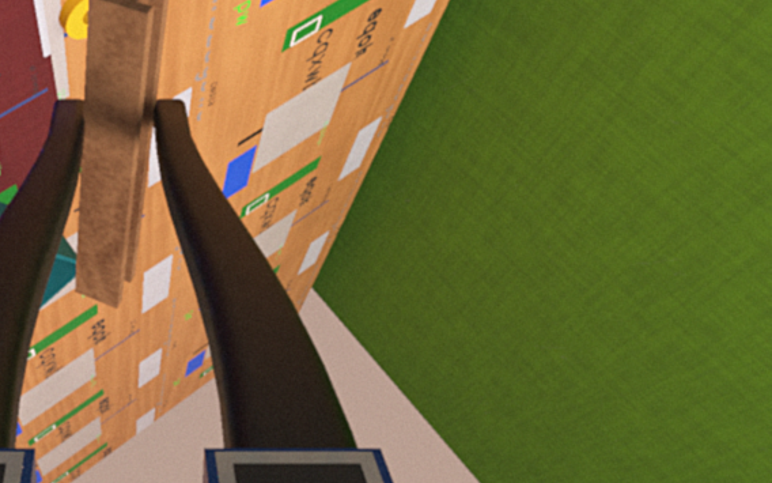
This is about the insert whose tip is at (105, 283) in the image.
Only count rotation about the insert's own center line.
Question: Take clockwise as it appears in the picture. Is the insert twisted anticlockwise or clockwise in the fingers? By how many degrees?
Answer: clockwise, 23°
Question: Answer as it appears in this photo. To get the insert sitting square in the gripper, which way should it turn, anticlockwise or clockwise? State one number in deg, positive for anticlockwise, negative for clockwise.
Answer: 23
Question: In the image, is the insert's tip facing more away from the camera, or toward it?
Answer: away
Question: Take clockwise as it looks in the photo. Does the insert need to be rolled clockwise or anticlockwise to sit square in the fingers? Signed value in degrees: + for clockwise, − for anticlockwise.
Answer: -23
